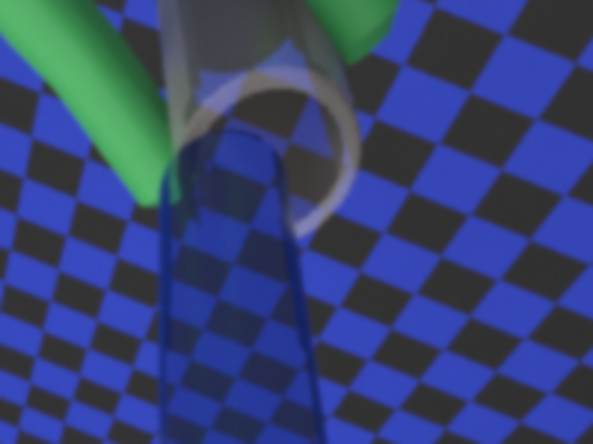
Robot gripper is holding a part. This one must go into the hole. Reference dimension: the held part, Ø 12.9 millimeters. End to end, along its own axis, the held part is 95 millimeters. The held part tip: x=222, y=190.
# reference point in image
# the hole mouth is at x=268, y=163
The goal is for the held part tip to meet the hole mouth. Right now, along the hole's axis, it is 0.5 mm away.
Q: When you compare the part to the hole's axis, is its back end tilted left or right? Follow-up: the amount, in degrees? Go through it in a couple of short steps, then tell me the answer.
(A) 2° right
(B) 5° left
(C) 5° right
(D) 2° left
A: Tip at x=222, y=190
30 mm back along its center line: x=234, y=347
If it were straight, that would be at x=249, y=355
The difference has a component of 13.5 px left
At about 12.0 px/mm, that's 13.5 / 12.0 = 1.1 mm
Its back end leans asin(1.1 / 30) = 2° that way, so its tip points right
So: D
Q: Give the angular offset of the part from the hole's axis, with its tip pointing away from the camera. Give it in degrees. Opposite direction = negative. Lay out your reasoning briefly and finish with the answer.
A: If it were straight, the part would be seen about 27° from end-on
It's seen about 25° from end-on
Its back end leans 27 - 25 = 2° towards the camera, so its tip points away from the camera
So: +2
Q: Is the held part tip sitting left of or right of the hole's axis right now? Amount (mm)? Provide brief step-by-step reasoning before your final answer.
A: Tip at x=222, y=190, hole at x=268, y=163
Gap along the axis ≈ 0.5 mm
Pushed straight in, it lands at x=222, y=188
Its miss has a component of 50.7 px left
Scale that way ≈ 10.34 px/mm
Offset = 50.7 / 10.34 = 4.9 mm
So: left, 4.9 mm
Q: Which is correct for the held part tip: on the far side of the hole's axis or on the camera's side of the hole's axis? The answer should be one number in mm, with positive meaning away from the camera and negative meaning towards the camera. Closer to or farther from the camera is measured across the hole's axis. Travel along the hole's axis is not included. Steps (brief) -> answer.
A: Tip at x=222, y=190, hole at x=268, y=163
Gap along the axis ≈ 0.5 mm
Pushed straight in, it lands at x=222, y=188
Its miss has a component of 9.9 px away from the camera
Scale that way ≈ 9.45 px/mm
Offset = 9.9 / 9.45 = 1.0 mm
So: +1.0
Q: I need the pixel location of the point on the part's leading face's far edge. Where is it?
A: x=233, y=242
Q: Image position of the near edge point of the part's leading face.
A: x=211, y=134
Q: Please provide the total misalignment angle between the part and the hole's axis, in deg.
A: 3°
